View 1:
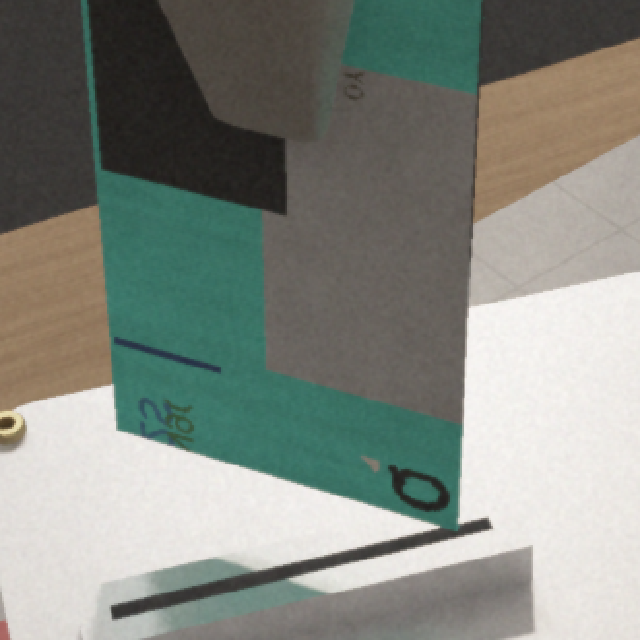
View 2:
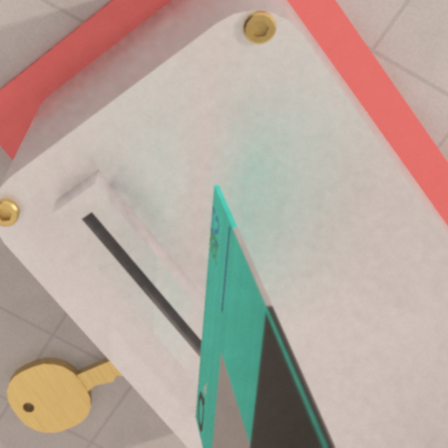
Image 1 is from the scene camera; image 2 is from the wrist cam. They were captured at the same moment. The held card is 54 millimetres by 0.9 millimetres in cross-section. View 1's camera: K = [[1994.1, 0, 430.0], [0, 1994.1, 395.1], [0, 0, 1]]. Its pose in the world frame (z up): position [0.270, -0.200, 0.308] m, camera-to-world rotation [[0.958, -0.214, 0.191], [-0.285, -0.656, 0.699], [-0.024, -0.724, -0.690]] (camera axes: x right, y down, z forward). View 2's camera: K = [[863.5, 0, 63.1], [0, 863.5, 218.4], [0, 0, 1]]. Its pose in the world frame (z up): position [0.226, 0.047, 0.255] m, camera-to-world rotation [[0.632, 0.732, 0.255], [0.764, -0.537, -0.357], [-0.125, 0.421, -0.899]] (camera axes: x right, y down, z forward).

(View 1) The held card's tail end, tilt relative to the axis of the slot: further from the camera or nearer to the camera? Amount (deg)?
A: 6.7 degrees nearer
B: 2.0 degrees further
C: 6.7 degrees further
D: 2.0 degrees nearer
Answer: C
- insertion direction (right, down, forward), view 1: [0.02, 0.72, 0.69]
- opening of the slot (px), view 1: [304, 567]
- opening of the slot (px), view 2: [168, 310]
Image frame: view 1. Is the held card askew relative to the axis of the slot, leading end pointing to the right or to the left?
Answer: left
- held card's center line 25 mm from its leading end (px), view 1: [280, 335]
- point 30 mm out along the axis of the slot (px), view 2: [165, 395]
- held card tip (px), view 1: [283, 478]
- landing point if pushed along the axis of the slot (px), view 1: [287, 519]
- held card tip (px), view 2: [206, 307]
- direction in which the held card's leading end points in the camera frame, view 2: [-0.01, -0.42, 0.91]
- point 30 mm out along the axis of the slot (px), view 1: [289, 416]
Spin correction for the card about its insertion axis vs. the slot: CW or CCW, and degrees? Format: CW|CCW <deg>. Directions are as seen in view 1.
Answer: CCW 39.7
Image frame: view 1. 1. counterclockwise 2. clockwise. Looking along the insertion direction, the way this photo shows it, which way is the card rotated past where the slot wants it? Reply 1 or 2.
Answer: 2
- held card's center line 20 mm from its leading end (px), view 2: [223, 365]
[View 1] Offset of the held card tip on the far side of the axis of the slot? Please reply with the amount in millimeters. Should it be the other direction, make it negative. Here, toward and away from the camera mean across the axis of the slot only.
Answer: 10
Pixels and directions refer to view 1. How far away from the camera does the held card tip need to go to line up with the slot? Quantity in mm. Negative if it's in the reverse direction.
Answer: -10
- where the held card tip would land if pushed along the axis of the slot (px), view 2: [205, 287]
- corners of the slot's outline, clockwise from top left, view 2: [81, 219], [91, 211], [248, 396], [238, 401]
